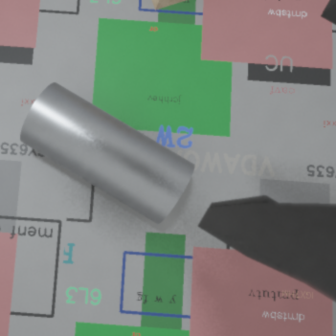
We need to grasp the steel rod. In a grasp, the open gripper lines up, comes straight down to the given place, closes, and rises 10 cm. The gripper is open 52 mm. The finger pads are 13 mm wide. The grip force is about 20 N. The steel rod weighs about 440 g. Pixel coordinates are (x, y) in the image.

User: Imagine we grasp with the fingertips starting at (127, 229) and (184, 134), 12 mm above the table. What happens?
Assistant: It's held firmly, and lifts cleanly.
